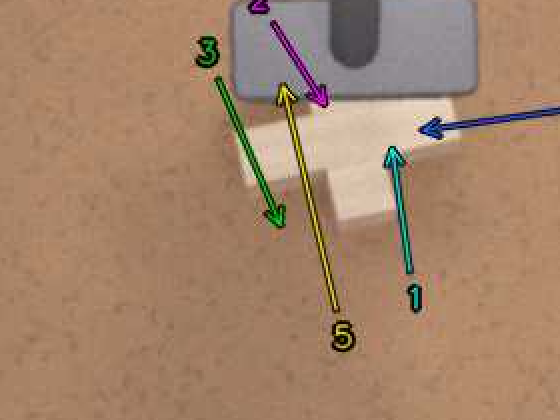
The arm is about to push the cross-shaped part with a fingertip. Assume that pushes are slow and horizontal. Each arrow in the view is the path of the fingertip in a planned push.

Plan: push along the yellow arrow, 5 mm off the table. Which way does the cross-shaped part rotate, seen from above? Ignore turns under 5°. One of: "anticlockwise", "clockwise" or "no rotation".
clockwise
